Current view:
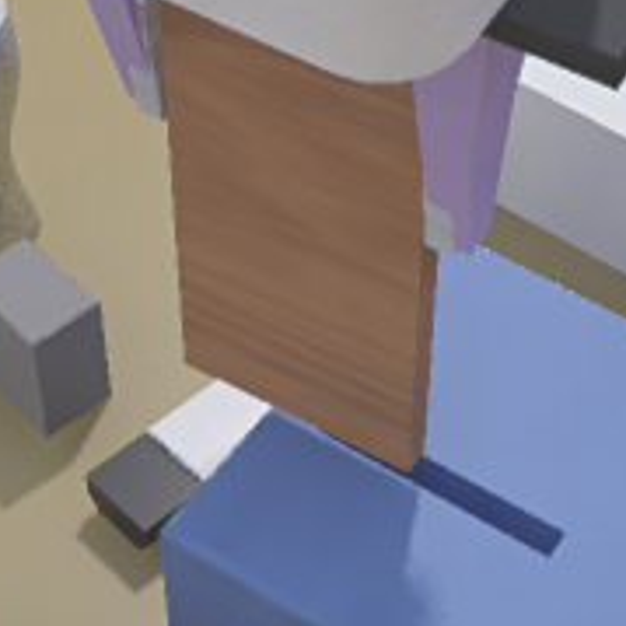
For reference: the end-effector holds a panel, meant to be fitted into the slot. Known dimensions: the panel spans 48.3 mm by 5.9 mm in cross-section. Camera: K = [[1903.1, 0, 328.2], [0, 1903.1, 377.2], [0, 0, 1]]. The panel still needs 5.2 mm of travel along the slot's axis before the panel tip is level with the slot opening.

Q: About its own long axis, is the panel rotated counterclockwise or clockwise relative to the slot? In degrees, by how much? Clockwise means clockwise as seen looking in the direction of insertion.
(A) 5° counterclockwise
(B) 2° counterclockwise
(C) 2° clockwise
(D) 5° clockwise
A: B
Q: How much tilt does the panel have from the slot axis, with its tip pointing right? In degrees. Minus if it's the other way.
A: 1
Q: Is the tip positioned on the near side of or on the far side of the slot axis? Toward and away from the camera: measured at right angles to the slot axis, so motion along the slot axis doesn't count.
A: Far side
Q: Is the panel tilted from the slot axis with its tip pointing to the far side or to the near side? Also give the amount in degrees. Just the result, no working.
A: Near side, 4°
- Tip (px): x=302, y=407
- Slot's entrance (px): x=440, y=481
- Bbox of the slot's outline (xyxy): [319, 408, 567, 558]
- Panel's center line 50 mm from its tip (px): x=301, y=205
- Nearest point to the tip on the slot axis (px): x=442, y=464
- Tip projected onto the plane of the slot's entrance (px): x=302, y=424
